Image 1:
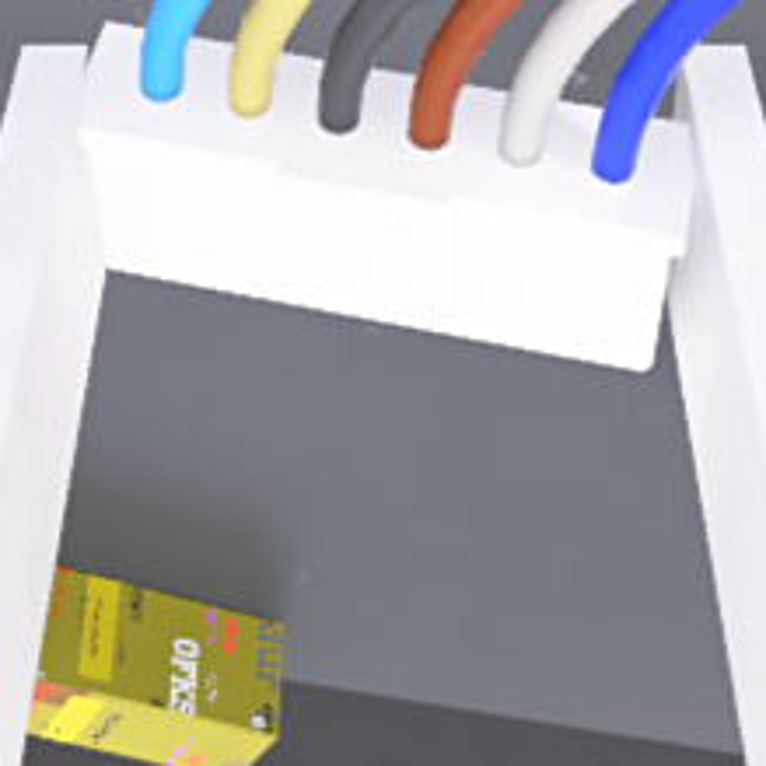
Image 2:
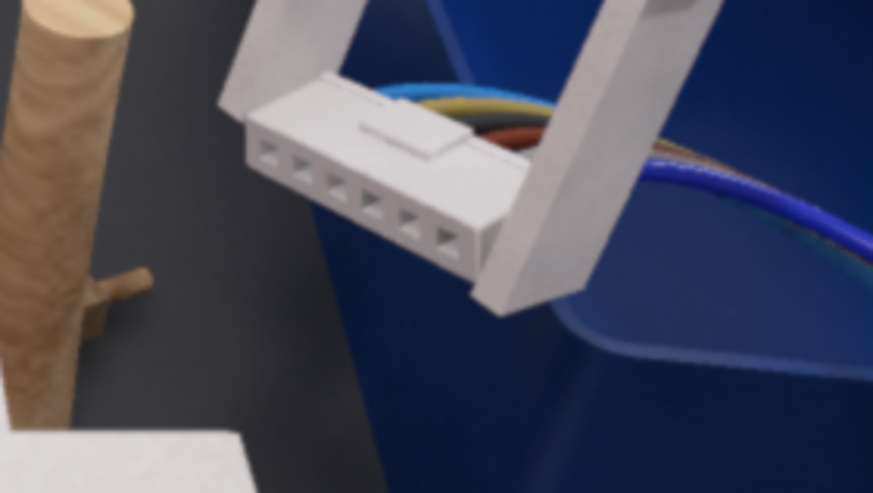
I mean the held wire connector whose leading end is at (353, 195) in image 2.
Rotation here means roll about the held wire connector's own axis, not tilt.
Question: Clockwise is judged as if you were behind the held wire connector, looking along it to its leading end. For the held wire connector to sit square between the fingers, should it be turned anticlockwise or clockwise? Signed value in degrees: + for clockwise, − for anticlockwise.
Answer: -13
